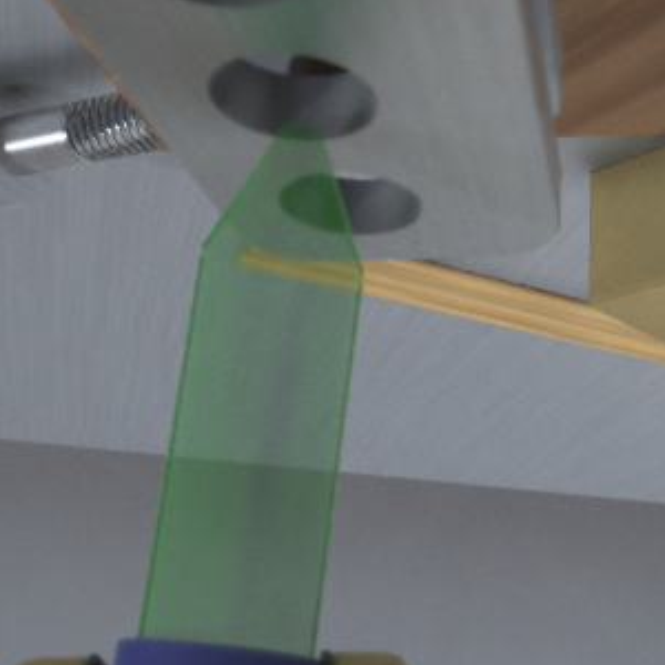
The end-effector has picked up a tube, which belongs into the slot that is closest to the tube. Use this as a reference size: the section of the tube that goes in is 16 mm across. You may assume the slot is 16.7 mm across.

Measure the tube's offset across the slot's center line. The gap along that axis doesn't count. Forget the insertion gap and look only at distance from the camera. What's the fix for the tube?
Move it toward the camera.
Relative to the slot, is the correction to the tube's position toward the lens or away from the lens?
Toward the lens
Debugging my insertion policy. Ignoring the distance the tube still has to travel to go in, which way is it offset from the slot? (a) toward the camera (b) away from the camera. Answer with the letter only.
b
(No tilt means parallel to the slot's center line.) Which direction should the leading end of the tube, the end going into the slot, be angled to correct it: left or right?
left
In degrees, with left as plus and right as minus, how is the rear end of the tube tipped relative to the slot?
+4°
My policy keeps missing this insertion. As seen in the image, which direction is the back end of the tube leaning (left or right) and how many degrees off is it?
Left, 4 degrees
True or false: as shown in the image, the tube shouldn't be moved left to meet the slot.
False
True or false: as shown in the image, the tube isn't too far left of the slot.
True
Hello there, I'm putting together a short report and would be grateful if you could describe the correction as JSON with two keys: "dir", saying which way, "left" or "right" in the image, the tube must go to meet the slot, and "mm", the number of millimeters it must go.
{"dir": "left", "mm": 1.0}
